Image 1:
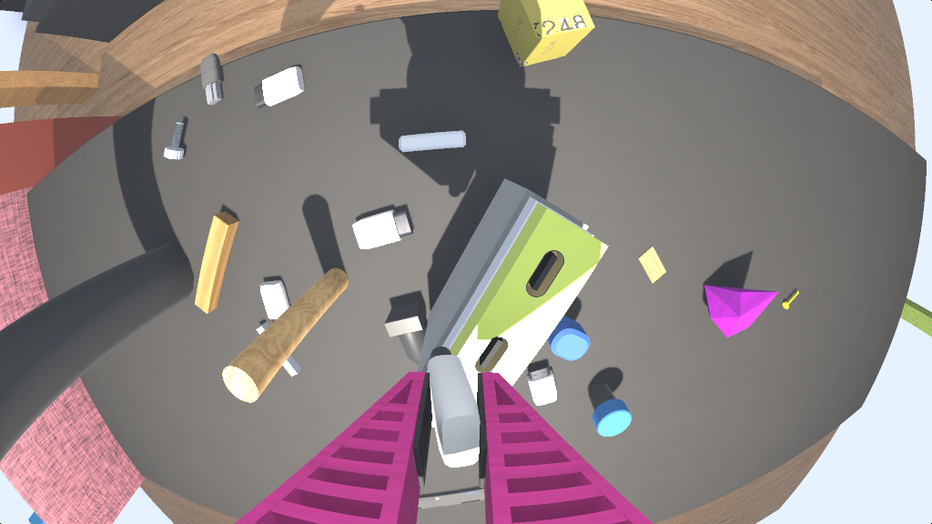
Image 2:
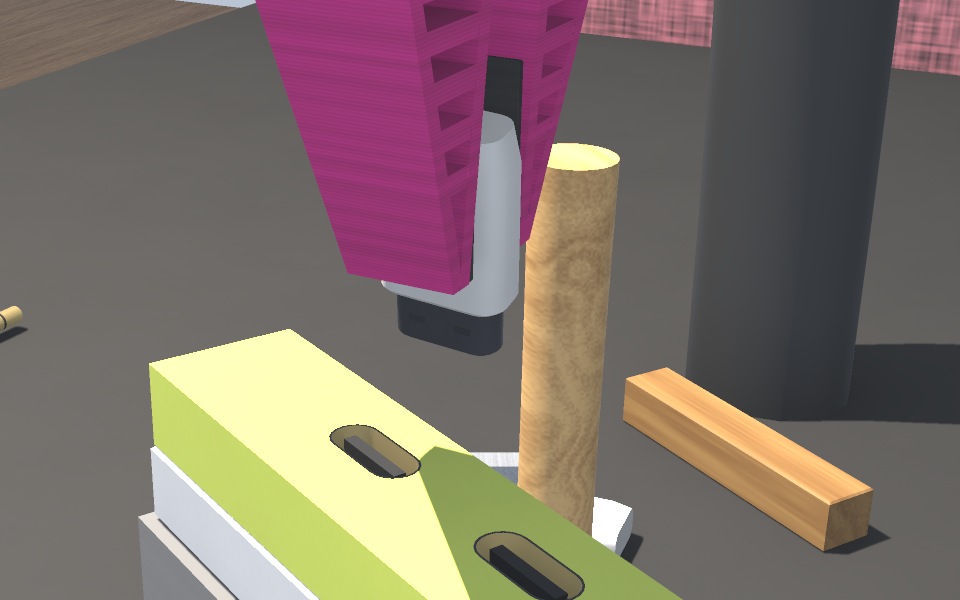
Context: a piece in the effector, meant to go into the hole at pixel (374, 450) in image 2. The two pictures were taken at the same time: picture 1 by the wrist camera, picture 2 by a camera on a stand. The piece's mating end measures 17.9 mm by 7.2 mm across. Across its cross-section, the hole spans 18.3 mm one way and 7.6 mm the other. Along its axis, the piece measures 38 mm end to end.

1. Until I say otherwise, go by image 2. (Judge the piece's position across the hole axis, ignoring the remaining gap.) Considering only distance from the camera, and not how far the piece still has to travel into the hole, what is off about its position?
It is too far from the camera

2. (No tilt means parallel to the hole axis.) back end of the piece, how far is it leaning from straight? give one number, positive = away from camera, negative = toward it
-12°

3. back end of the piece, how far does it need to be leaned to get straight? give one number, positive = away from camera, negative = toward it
+12°

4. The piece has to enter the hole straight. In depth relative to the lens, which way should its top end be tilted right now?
Away from the lens

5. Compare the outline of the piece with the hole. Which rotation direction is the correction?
Clockwise

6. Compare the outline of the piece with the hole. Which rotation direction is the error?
Counterclockwise

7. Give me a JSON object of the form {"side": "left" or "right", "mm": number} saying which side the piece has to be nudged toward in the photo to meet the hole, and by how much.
{"side": "left", "mm": 12}

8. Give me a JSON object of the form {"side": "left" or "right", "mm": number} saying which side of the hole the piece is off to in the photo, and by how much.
{"side": "right", "mm": 12}

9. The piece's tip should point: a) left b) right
a
